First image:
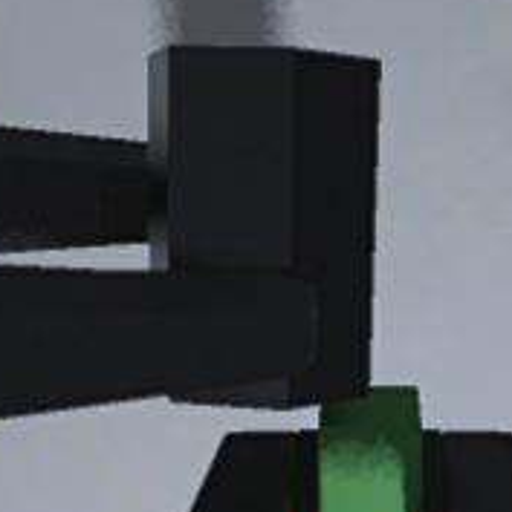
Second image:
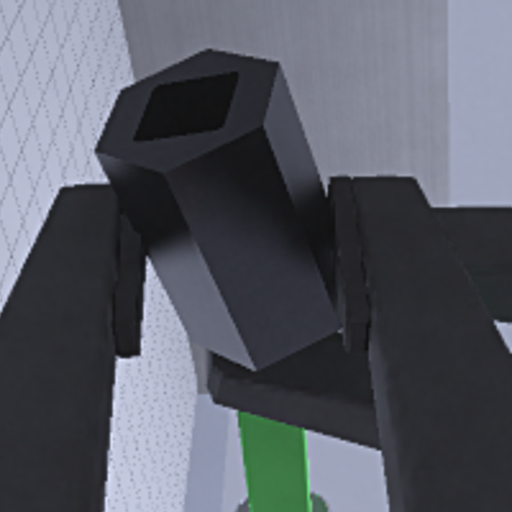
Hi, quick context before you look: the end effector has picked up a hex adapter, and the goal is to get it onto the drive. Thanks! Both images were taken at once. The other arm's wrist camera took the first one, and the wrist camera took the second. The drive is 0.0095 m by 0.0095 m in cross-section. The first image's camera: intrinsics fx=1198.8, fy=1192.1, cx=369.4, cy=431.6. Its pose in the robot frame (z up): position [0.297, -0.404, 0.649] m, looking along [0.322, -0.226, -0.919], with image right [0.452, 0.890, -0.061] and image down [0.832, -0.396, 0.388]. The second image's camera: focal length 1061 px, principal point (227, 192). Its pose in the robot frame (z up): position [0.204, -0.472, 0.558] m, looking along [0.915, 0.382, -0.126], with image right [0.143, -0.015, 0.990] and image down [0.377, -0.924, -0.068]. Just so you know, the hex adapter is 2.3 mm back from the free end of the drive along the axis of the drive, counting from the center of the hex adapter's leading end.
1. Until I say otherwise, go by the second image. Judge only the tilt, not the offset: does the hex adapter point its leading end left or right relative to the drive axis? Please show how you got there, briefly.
Leading end at (271, 303)
20 mm back along its center line: (217, 176)
If it were straight, that would be at (260, 173)
The difference has a component of 43.6 px left
At about 9.38 px/mm, that's 43.6 / 9.38 = 4.6 mm
Its rear end leans asin(4.6 / 20) = 13° that way, so its leading end points right
Answer: Right
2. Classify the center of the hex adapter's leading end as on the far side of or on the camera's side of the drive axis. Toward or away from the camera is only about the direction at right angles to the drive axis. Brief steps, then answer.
The second image: leading end at (271, 303), drive at (257, 257)
The first image: leading end at (258, 390), drive at (369, 405)
Let g be the gap along the axis, d the offset away from the second image's camera, and s the offset to the right in the second image
s ≈ 1.3 mm
In the second image it looks -5.5 mm out along the axis: 0.72 g + 0.69 d = -5.5
In the first image it looks -10.3 mm across the axis (right is positive): 1.0 d + 0.03 s = -10.3
Solving: g = 2.3 mm, d = -10.3 mm
Answer: Camera's side
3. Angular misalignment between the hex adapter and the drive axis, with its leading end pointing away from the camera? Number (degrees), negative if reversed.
-2
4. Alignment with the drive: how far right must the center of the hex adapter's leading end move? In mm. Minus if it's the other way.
-1.3
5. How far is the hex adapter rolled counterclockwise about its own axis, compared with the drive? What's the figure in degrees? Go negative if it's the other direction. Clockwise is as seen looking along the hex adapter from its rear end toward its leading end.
-11
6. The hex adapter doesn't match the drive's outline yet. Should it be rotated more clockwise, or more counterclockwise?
It should be rotated more counterclockwise.
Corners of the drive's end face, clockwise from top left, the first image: (321, 385), (418, 385), (422, 427), (317, 427)
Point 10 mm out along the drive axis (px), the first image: (369, 305)
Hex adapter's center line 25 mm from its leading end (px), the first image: (261, 110)
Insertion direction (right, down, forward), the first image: [0.00, 0.90, 0.43]
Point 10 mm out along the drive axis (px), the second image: (251, 198)
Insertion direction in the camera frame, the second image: [0.09, 0.76, 0.65]
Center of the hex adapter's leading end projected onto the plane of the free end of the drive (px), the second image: (273, 316)
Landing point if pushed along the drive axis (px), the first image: (259, 412)
